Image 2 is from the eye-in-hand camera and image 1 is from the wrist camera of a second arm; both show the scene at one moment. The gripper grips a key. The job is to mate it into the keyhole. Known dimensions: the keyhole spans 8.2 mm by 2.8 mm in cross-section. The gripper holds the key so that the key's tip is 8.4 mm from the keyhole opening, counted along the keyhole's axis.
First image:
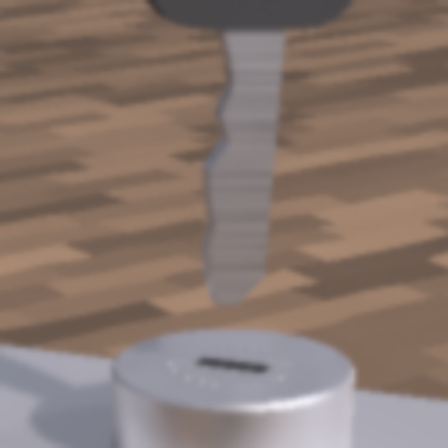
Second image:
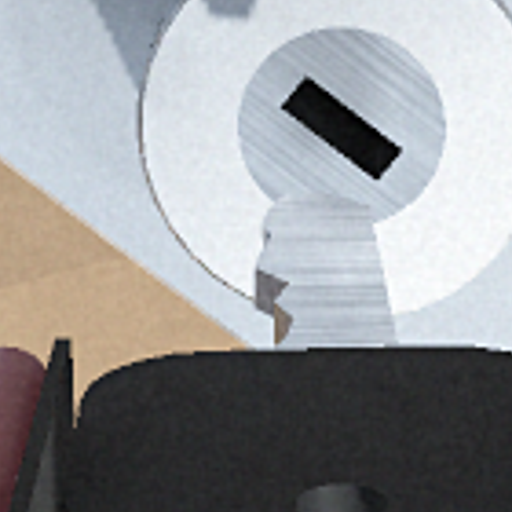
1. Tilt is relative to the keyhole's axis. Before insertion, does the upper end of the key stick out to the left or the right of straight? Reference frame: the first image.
right
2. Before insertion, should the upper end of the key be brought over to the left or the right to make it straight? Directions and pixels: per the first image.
left
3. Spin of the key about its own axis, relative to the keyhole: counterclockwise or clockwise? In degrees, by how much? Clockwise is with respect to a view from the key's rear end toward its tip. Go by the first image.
counterclockwise, 39°
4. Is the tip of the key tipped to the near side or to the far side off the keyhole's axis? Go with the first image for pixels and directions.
near side
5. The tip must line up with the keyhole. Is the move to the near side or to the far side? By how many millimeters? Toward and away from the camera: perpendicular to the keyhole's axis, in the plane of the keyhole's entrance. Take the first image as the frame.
far side, 3 mm
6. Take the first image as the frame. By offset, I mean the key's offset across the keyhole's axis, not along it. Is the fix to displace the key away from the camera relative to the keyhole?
Yes
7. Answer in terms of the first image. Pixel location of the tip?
(224, 302)
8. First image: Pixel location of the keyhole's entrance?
(232, 365)
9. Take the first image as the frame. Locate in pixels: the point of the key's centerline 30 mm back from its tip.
(246, 21)
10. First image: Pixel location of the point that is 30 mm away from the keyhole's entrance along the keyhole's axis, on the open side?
(240, 99)
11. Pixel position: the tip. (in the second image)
(305, 211)
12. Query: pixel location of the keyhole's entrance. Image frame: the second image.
(341, 128)
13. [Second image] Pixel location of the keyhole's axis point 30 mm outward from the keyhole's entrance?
(330, 296)
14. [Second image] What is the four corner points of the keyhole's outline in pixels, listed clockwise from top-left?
(306, 75), (403, 149), (376, 181), (280, 107)
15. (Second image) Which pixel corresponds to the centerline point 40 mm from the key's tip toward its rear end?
(333, 463)
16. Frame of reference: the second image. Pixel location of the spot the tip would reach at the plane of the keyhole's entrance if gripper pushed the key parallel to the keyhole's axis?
(310, 168)
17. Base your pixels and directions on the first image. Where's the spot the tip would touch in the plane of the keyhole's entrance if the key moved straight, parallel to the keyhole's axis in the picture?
(222, 375)
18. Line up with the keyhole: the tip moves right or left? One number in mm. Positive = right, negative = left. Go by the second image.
2
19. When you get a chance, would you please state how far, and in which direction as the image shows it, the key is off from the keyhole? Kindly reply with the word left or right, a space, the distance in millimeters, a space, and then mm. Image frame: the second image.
left 2 mm
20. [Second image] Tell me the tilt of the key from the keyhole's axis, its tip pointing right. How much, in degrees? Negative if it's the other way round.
-4
